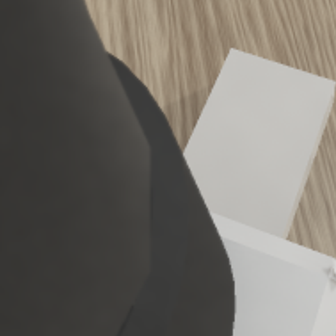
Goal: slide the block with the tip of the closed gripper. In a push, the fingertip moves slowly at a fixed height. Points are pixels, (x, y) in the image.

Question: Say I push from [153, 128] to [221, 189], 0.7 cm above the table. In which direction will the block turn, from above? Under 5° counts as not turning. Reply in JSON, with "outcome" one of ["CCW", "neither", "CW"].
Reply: {"outcome": "CCW"}
